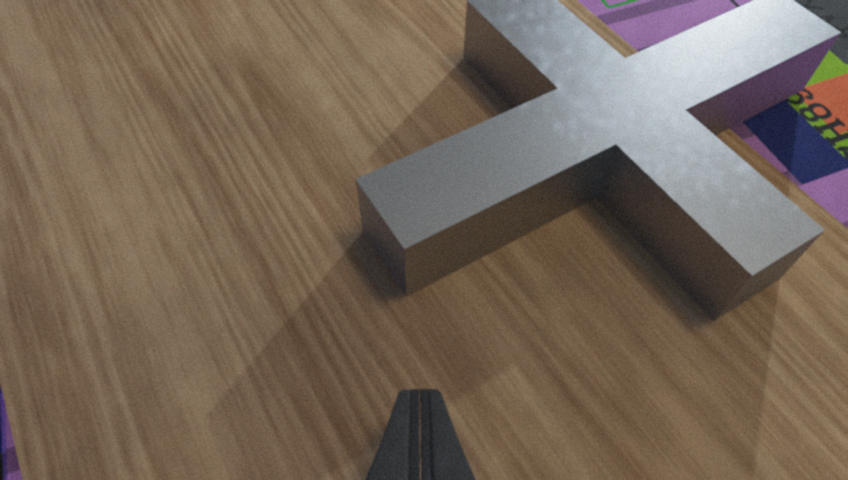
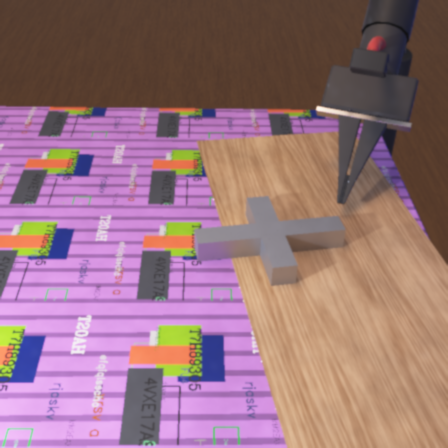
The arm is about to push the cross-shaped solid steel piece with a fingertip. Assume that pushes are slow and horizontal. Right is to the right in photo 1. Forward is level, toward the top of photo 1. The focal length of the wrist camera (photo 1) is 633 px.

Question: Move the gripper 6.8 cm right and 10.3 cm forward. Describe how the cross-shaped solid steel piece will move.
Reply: It slides along with almost no turn.

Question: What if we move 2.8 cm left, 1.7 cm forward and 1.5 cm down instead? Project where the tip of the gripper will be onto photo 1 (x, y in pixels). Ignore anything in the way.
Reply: (315, 352)

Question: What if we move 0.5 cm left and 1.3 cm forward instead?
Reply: (398, 342)
